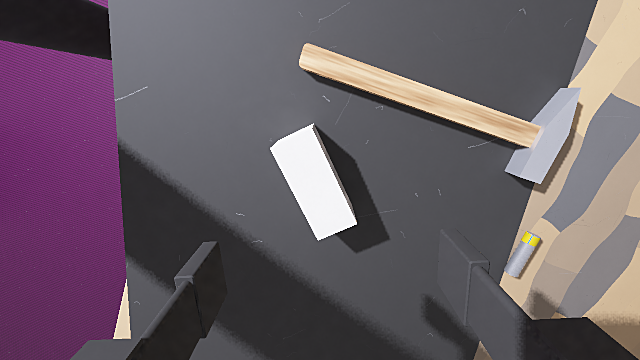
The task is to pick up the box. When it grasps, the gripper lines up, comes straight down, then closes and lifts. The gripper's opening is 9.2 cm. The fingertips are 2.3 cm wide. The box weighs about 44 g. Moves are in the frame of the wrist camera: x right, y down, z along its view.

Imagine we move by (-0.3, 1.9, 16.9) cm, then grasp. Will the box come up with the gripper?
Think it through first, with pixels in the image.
Open fingertips: (276, 236) and (366, 231)
Their height above the table: 1.9 cm
Way in: clear.
The fingers overlap it by 2.9 cm from their tips.
They only catch its edge, so the first finger pushes it aside.
Answer: No.

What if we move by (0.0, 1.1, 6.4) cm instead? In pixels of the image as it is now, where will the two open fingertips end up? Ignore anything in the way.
(256, 254) and (397, 247)

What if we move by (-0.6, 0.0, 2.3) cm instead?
(226, 254) and (406, 244)

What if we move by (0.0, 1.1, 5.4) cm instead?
(253, 259) and (401, 251)
